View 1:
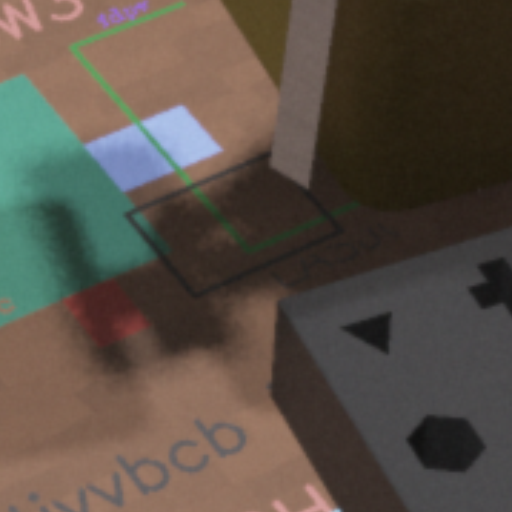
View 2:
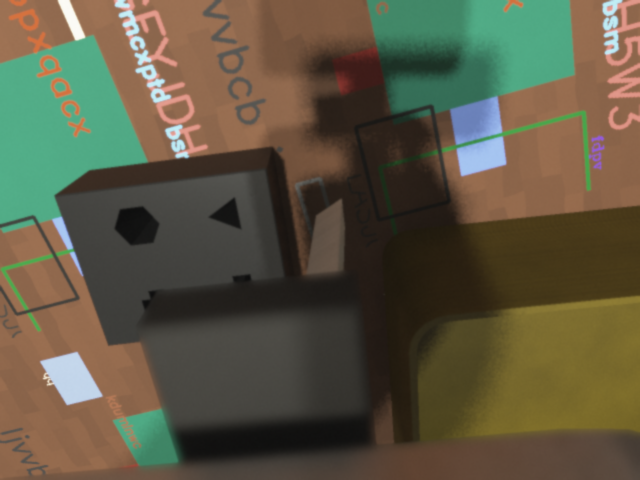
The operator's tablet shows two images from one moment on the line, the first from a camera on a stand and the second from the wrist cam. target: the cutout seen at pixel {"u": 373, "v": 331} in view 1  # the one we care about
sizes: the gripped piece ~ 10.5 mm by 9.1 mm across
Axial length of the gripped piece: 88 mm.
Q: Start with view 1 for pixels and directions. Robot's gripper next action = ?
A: Swing the gripped piece's rear end 2.8 deg left and 3.4 deg away from the camera, pivoting on its tip. Shift the gripped piece 20 mm right and 33 mm toward the camera. Then guide it straight in.
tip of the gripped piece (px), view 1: (296, 170)
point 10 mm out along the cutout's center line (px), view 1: (376, 299)
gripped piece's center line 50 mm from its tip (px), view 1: (319, 13)
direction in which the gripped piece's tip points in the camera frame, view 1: [-0.07, 0.75, 0.66]
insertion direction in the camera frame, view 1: [-0.03, 0.79, 0.62]
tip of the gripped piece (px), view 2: (334, 213)
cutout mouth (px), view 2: (228, 214)
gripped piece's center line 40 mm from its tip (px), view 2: (329, 272)
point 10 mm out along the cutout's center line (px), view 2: (223, 225)
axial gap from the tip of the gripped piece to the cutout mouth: 14 mm
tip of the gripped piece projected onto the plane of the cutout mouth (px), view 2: (332, 199)
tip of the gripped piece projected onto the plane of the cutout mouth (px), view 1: (293, 215)
